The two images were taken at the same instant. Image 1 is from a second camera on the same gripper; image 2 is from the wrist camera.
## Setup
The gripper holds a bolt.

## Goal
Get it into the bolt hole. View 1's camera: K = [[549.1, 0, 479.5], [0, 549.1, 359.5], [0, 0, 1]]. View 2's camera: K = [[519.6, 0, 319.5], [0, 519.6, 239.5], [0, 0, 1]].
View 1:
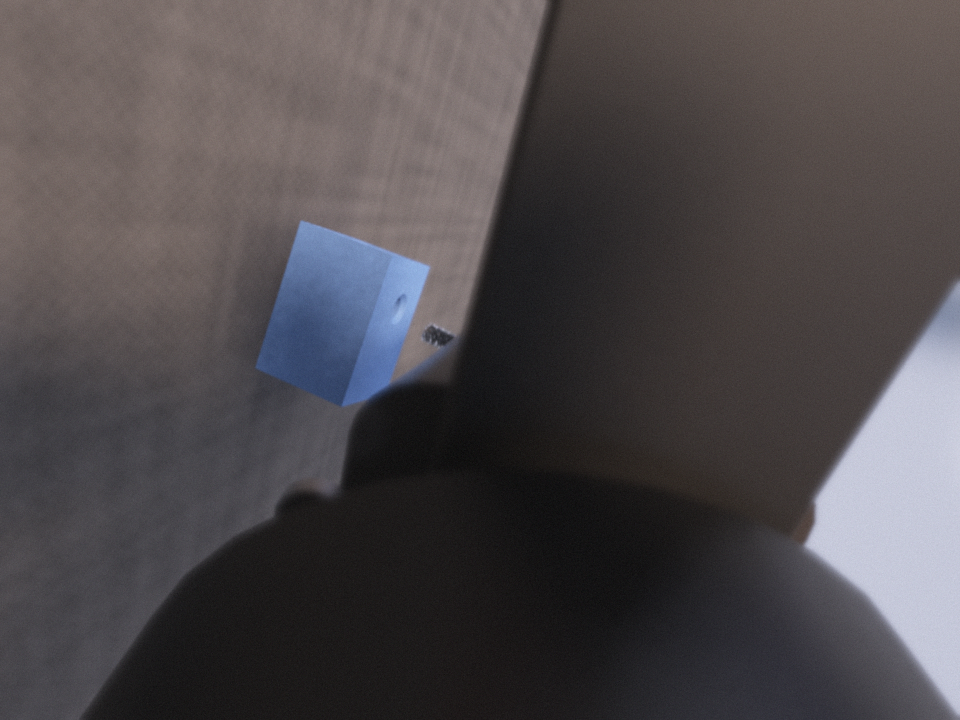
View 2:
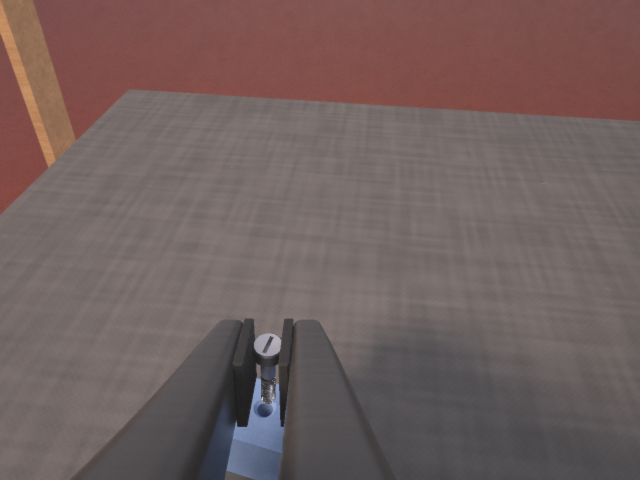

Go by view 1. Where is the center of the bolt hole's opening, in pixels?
[399, 309]
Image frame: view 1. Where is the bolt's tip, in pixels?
[426, 331]
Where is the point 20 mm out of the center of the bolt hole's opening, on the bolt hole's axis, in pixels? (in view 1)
[491, 346]
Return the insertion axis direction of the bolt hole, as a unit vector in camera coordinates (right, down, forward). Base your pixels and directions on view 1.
[-0.91, -0.37, 0.20]
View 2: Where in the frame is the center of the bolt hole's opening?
[264, 407]
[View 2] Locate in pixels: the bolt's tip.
[268, 397]
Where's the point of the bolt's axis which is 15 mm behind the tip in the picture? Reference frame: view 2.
[268, 364]
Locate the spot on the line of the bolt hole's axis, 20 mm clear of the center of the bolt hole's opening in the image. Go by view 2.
[261, 362]
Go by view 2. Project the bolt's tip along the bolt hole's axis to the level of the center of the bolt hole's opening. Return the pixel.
[269, 413]
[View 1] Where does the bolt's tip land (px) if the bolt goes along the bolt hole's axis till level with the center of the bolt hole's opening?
[393, 318]
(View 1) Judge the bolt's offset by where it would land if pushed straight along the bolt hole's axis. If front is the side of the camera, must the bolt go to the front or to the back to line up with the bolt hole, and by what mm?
To the back, 1.0 mm.
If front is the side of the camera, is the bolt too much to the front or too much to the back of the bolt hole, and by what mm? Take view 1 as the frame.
Too much to the front, 1.0 mm.
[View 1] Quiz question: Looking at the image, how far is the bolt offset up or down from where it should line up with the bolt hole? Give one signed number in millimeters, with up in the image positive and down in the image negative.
-2.1 mm
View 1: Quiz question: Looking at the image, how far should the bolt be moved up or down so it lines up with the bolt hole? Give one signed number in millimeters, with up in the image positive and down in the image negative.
+2.1 mm
